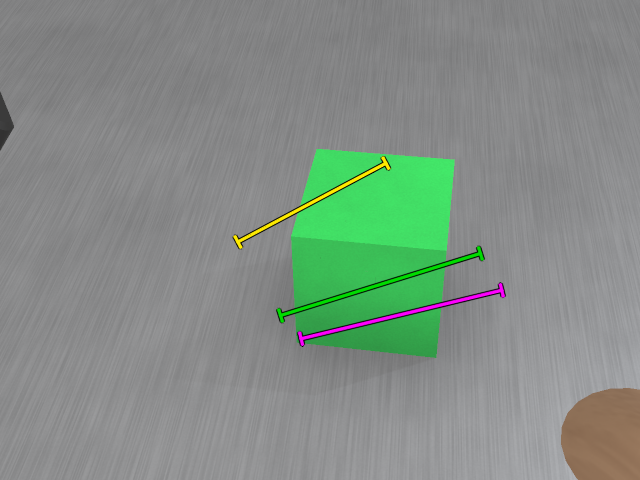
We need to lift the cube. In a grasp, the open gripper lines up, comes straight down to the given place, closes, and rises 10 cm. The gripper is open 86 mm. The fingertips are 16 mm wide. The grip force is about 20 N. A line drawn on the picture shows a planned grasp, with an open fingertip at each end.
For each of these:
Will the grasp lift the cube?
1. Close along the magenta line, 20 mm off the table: Yes.
